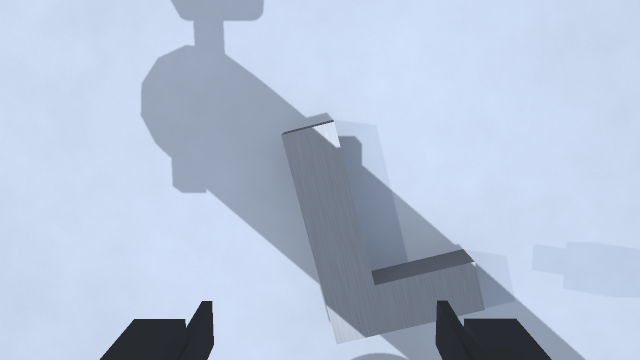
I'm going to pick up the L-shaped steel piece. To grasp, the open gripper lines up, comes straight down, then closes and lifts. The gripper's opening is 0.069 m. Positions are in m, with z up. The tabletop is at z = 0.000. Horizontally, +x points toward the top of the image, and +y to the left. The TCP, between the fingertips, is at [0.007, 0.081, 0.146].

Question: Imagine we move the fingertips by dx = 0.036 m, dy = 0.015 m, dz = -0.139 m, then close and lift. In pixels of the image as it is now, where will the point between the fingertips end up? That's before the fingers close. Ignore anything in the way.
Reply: [298, 155]

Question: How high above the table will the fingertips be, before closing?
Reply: 0.007 m

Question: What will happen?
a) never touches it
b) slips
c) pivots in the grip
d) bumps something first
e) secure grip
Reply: c
